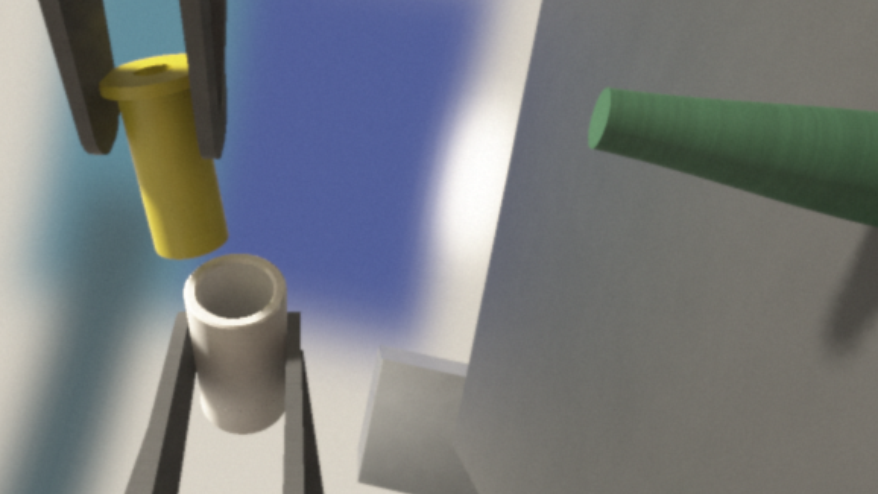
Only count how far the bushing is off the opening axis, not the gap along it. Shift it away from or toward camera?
Toward
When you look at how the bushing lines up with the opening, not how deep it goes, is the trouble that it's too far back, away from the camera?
Yes
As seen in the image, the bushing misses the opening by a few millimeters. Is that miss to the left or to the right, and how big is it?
To the left, 6.7 mm
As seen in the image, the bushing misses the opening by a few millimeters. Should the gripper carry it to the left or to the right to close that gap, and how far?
To the right, 6.7 mm
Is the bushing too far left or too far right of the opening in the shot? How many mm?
Left, 6.7 mm
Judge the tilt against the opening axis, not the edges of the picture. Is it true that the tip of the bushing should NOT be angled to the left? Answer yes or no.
no
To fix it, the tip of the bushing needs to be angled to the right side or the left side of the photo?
It needs to be angled to the left side.
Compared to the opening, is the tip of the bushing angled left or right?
Right.
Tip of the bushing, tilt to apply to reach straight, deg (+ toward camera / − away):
-17°
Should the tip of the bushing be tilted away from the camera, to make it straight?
Yes
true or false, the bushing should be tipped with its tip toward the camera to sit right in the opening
false
